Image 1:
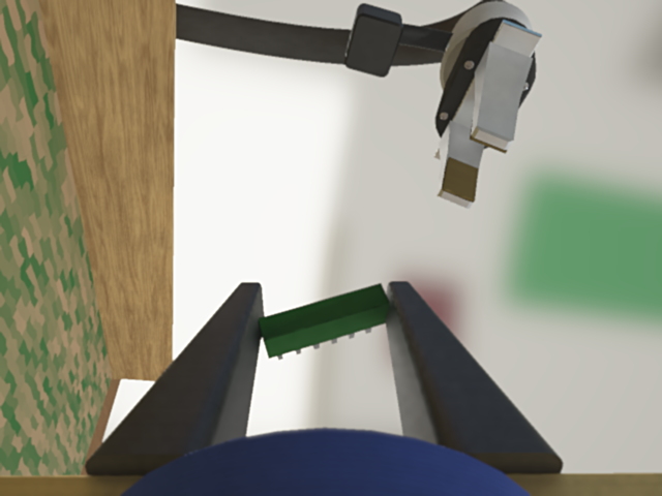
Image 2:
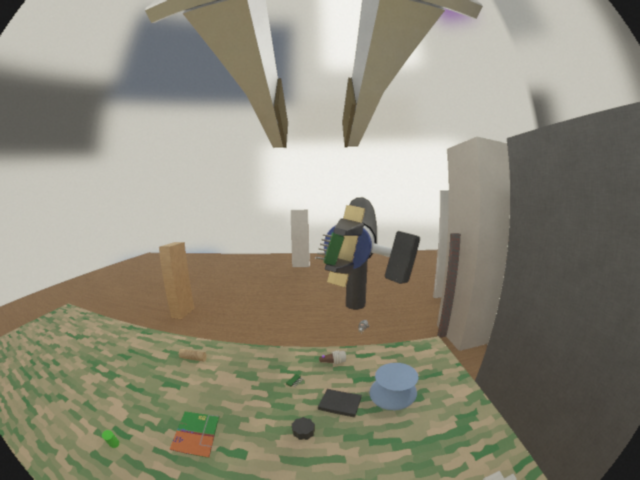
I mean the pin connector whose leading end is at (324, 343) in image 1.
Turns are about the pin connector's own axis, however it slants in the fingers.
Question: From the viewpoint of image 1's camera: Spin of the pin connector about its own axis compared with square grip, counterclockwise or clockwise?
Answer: counterclockwise
